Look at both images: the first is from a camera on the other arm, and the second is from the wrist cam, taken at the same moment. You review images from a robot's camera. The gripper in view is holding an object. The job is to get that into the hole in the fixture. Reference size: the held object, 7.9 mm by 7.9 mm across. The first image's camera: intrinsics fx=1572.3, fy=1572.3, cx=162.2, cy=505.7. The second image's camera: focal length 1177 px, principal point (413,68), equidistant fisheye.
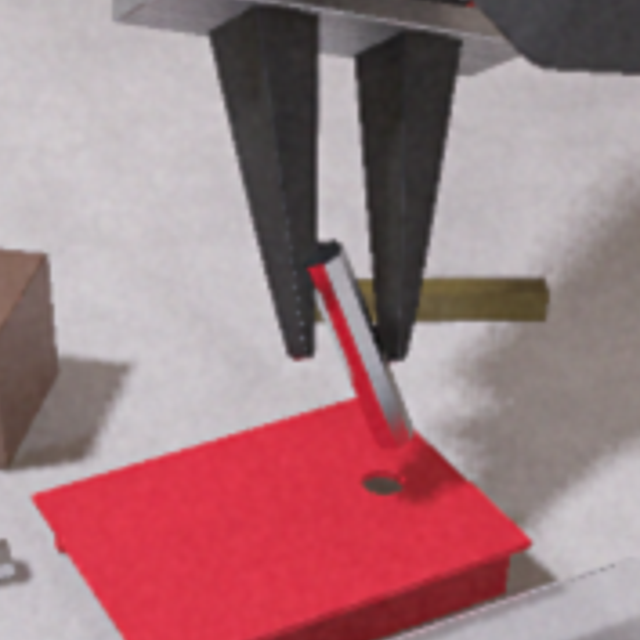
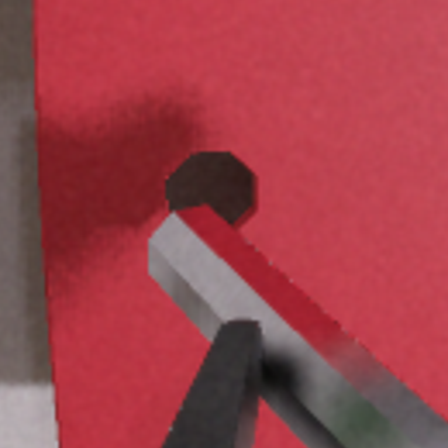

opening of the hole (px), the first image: (382,482)
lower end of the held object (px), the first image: (394,436)
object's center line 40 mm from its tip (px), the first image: (335,286)
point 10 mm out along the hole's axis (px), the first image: (385,443)
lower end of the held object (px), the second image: (189,248)
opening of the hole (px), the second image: (211,195)
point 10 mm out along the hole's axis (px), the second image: (222,235)
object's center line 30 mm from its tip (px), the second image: (374,432)
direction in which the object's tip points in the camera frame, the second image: [-0.57, -0.31, 0.76]
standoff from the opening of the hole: 10.1 mm
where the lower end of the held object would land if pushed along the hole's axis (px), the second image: (181,207)
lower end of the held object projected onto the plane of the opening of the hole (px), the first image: (392,475)

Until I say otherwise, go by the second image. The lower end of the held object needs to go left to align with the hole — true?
no

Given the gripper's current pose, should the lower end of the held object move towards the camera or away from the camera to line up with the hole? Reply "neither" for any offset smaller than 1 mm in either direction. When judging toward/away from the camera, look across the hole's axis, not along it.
neither

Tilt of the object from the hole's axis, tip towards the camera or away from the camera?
towards

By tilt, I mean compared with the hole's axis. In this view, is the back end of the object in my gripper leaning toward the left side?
No

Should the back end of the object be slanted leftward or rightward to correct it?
It should be slanted leftward.
